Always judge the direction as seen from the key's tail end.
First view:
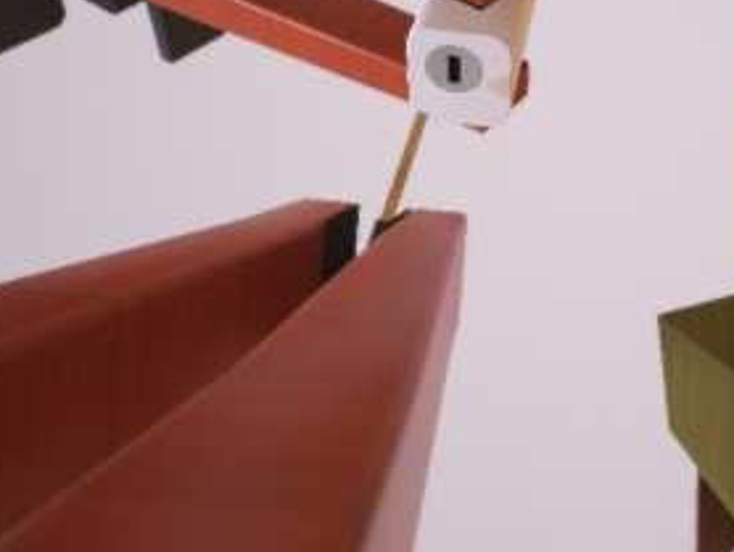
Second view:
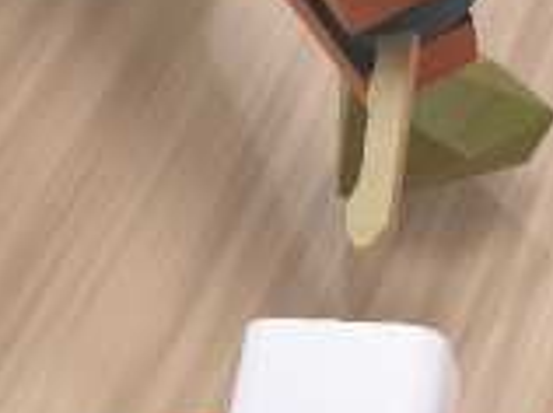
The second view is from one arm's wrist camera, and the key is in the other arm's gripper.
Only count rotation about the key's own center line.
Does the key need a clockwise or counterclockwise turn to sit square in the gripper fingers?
Counterclockwise
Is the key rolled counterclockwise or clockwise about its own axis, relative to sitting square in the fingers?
Clockwise
